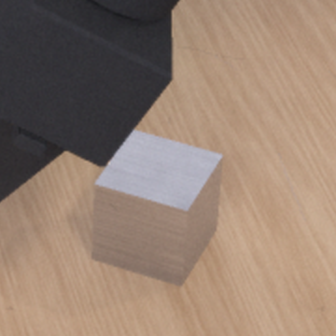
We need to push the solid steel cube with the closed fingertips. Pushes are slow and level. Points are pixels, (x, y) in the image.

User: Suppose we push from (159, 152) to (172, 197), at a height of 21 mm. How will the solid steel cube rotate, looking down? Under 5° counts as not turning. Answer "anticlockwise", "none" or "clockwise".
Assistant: clockwise
